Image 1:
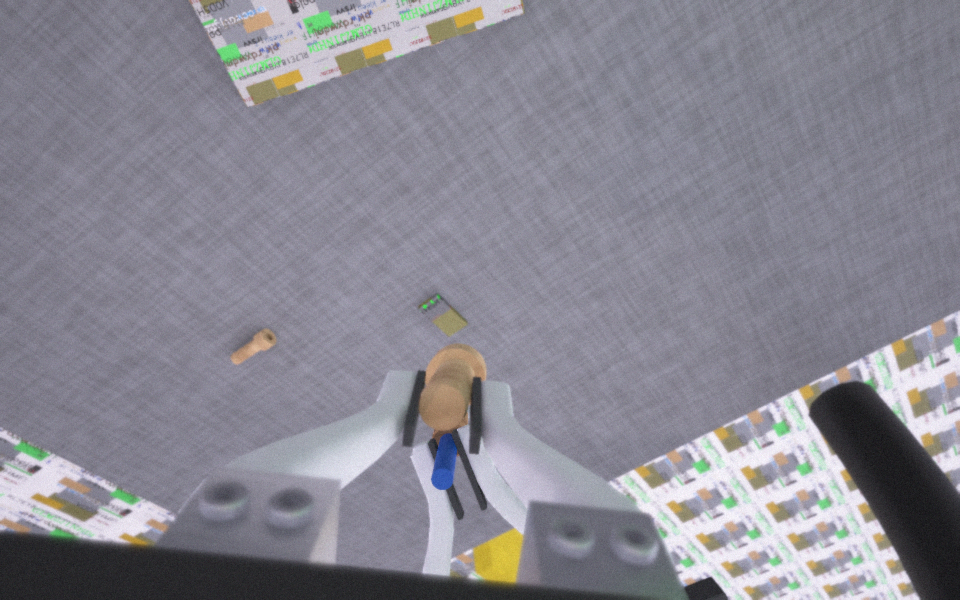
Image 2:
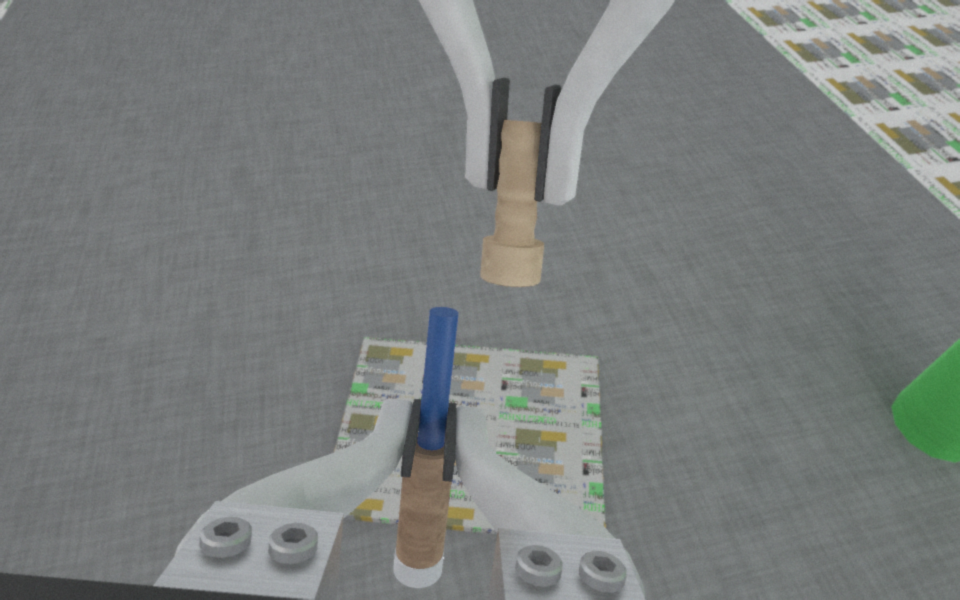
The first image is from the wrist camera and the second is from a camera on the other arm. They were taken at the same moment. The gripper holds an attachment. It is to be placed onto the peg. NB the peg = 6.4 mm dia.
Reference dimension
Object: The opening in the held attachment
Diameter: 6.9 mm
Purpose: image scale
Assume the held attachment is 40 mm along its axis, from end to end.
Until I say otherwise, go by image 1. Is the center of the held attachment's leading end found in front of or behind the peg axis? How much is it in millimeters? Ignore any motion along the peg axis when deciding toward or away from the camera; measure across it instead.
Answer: in front, 32 mm
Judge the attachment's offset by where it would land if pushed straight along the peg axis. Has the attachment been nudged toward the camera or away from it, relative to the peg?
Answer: Toward it
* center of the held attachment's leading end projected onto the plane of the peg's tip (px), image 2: [509, 282]
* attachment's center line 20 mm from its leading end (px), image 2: [517, 203]
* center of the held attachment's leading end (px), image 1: [458, 371]
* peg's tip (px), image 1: [442, 479]
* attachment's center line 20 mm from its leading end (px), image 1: [451, 386]
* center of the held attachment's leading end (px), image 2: [510, 278]
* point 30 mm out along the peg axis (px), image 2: [458, 174]
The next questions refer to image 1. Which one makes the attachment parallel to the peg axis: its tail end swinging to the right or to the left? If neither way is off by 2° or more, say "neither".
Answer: right
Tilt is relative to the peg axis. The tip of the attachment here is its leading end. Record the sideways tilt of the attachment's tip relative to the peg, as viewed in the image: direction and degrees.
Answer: Right, 3°
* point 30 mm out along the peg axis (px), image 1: [433, 527]
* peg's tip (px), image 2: [444, 311]
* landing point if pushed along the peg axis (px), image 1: [458, 370]
